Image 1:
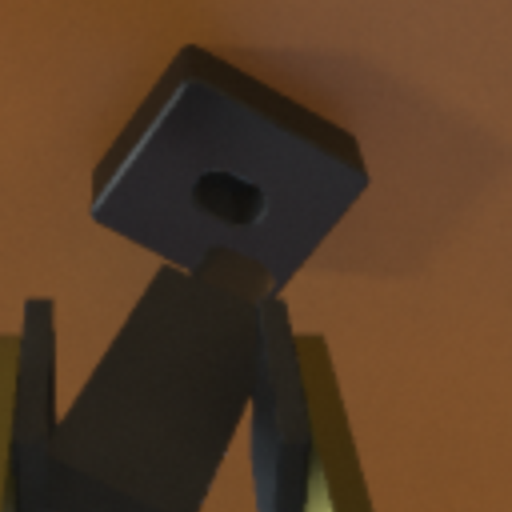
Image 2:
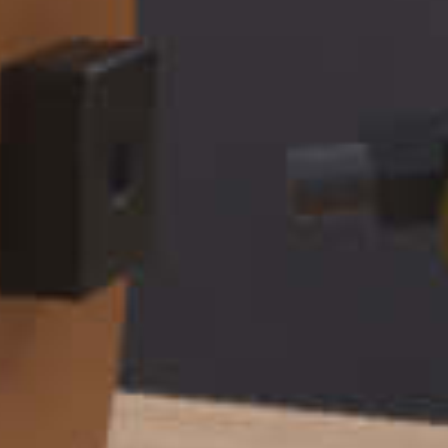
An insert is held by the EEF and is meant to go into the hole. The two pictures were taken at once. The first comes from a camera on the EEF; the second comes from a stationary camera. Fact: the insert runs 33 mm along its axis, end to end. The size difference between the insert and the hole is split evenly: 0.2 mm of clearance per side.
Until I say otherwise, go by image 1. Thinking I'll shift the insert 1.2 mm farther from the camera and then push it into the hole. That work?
No. Tilt the insert's rear end 19° right and 7° farther from the camera, pivoting on its leading end. Turn it 16° clockwise, as seen from its rear end. Then make that move, and push it straight in.
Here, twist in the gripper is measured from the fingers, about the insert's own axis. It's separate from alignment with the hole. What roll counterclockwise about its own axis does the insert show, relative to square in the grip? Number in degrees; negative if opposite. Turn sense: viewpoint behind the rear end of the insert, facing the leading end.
-16
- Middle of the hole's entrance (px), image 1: [229, 199]
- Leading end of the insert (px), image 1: [236, 272]
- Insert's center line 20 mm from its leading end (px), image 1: [165, 402]
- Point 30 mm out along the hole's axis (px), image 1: [258, 402]
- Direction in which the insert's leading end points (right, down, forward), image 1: [0.35, -0.35, 0.87]
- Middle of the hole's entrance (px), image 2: [122, 170]
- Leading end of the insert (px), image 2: [290, 186]
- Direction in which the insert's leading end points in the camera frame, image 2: [-0.99, 0.12, 0.05]
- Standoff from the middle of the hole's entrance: 14.0 mm
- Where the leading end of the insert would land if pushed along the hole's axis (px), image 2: [125, 176]
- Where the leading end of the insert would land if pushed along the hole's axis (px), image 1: [224, 189]
